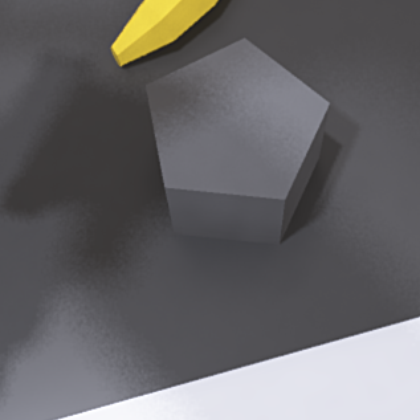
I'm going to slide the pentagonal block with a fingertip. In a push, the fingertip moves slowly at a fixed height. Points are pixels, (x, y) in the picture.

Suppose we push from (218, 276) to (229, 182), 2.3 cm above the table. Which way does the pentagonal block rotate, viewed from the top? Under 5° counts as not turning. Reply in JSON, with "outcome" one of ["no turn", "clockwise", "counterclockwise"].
{"outcome": "no turn"}
